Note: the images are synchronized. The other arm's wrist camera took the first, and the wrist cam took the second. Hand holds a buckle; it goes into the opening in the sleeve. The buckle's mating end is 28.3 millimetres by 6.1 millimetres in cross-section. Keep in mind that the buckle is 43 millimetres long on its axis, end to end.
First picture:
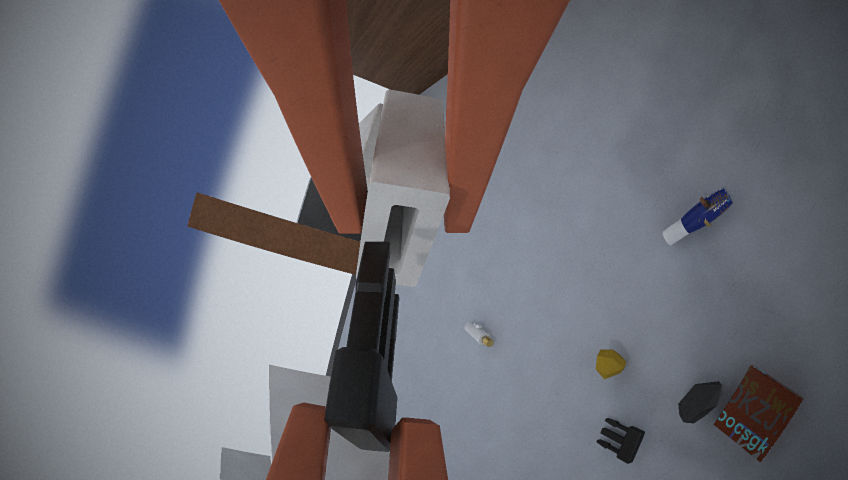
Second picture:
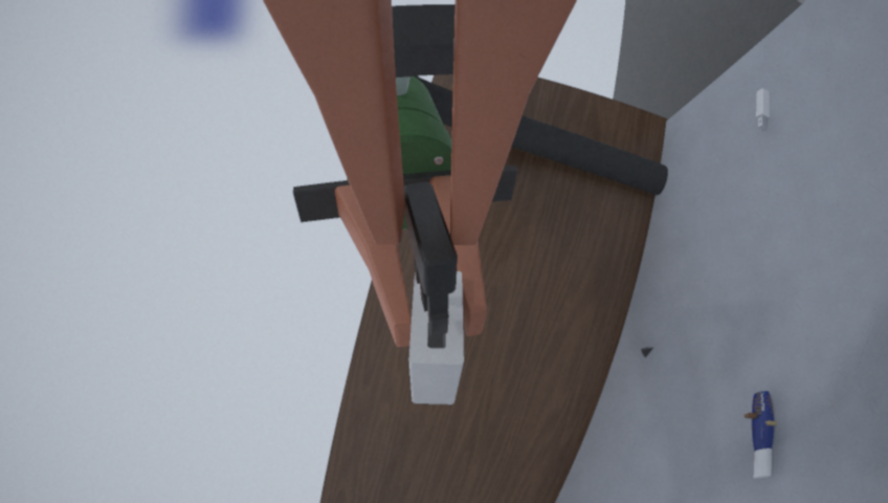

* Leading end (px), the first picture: [383, 273]
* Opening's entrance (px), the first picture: [396, 243]
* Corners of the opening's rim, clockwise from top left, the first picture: [392, 204], [419, 208], [399, 274], [377, 271]
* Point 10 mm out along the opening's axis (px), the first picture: [394, 274]
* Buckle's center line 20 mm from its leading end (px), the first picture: [374, 344]
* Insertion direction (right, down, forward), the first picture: [-0.01, -0.76, 0.65]
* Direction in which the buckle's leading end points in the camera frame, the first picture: [0.04, -0.75, 0.66]
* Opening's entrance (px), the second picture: [437, 313]
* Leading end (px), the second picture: [431, 304]
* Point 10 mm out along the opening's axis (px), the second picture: [438, 299]
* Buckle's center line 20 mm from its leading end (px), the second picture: [429, 269]
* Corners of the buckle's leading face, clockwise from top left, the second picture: [415, 278], [431, 275], [448, 333], [430, 336]
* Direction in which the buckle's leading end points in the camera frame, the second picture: [-0.01, 0.67, 0.74]
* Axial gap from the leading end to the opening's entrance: 9.0 mm
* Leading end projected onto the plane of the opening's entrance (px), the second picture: [430, 317]
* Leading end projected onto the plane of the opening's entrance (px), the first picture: [385, 245]
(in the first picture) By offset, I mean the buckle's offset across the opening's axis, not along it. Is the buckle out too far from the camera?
Yes
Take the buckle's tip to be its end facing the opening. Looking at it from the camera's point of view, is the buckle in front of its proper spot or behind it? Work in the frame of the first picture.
behind
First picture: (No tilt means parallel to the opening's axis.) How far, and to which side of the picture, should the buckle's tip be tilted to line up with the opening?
2.6° to the left
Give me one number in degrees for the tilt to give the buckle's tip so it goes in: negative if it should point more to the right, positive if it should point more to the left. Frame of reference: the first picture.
+2.6°
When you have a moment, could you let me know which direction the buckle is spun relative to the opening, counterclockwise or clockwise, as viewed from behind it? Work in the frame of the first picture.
Counterclockwise
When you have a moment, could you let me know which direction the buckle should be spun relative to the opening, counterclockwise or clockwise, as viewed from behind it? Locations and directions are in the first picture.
Clockwise
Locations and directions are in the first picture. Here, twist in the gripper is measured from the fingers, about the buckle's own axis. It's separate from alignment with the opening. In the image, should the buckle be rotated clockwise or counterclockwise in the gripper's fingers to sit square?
clockwise
